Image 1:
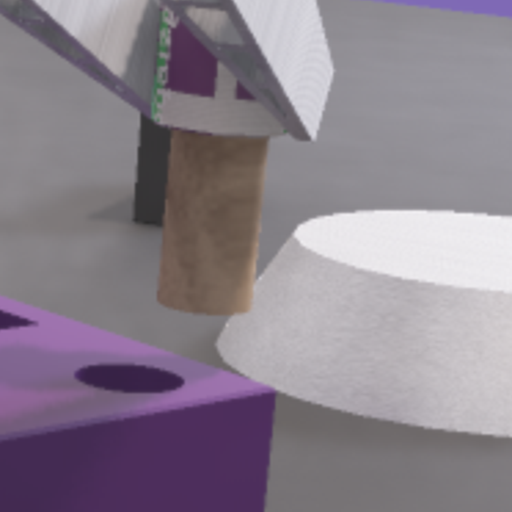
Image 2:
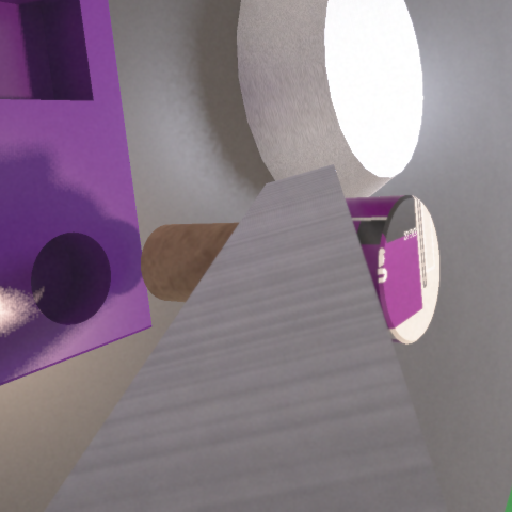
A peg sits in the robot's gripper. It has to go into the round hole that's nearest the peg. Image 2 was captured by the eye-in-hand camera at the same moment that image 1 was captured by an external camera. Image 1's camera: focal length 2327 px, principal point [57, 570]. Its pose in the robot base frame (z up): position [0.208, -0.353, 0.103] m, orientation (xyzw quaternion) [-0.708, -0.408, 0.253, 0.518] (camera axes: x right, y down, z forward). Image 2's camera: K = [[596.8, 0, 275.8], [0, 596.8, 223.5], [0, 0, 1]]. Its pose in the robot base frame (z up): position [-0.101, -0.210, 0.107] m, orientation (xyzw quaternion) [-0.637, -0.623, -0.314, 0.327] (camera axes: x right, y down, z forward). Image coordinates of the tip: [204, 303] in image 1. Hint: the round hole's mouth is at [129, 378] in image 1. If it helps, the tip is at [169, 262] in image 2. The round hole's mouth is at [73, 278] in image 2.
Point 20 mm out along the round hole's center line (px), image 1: [138, 256]
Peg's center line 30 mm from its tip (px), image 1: [221, 121]
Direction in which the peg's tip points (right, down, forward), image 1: [-0.07, 0.94, 0.34]
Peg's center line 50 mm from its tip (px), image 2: [393, 268]
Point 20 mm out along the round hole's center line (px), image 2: [142, 281]
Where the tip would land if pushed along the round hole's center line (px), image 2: [135, 261]
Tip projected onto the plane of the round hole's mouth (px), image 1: [198, 366]
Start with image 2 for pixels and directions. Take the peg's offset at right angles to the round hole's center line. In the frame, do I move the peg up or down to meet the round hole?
down
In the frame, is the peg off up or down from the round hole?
up
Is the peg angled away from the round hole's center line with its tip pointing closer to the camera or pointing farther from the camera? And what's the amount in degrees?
0°
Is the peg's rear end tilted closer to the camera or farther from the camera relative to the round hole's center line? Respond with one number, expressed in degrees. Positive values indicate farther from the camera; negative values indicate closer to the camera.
0
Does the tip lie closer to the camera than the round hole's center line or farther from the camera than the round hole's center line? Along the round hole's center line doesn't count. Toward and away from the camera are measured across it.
Farther
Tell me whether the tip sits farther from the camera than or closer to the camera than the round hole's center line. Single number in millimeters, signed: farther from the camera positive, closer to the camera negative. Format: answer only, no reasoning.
15.4
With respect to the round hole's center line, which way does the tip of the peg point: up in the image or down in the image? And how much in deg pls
0°
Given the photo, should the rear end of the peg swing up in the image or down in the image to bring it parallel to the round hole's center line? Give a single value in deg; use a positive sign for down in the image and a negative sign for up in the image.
0
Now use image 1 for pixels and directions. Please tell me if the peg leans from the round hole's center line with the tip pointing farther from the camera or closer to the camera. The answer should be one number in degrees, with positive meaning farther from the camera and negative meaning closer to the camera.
0
